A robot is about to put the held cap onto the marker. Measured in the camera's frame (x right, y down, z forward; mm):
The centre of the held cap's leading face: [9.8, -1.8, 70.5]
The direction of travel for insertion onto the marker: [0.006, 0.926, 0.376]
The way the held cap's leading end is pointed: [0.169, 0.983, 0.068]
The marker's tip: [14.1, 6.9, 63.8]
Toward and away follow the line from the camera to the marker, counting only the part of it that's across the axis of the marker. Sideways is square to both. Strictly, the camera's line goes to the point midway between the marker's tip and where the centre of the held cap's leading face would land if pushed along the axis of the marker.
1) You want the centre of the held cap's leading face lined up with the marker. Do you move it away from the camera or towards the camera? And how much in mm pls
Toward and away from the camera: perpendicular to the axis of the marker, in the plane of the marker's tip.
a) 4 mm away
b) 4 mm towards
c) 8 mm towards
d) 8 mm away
c

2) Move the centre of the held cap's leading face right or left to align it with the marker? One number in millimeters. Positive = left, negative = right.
-6

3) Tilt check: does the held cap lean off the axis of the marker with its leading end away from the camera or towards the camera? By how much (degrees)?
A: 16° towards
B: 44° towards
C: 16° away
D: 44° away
A

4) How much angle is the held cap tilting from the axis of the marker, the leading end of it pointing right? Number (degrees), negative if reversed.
13
